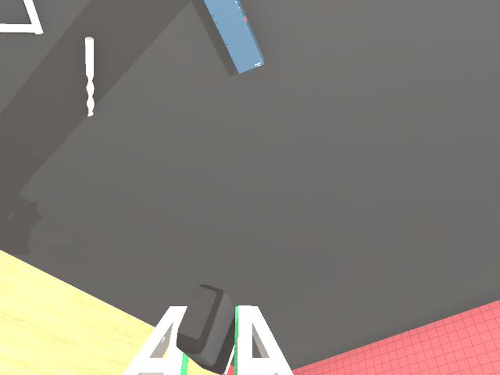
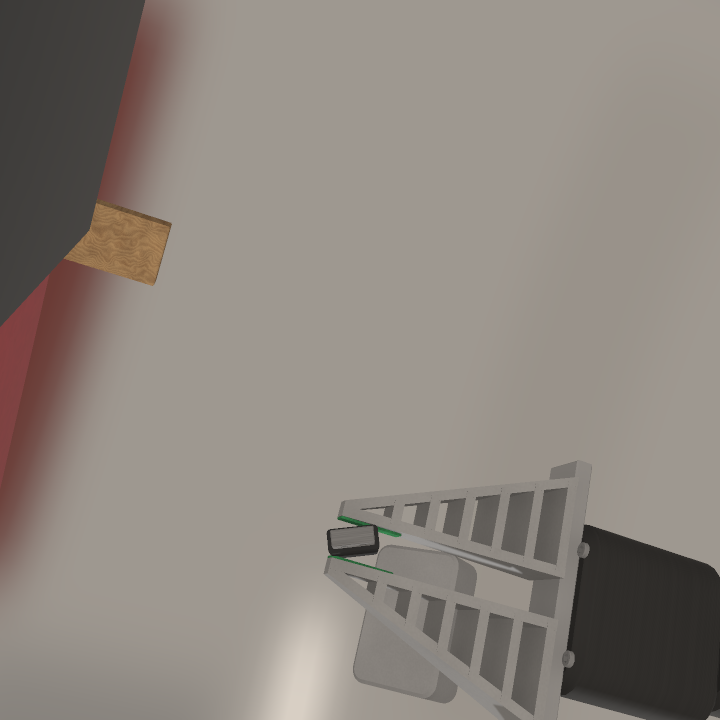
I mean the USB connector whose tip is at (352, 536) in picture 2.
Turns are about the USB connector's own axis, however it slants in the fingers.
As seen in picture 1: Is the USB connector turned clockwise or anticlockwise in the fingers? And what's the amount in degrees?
20 degrees clockwise
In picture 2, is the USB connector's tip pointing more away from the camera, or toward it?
toward
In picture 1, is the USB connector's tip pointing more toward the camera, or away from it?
away
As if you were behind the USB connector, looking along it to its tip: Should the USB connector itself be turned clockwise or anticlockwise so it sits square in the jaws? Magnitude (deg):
20 degrees anticlockwise
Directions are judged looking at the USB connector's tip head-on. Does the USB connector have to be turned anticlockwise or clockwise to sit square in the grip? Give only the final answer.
clockwise
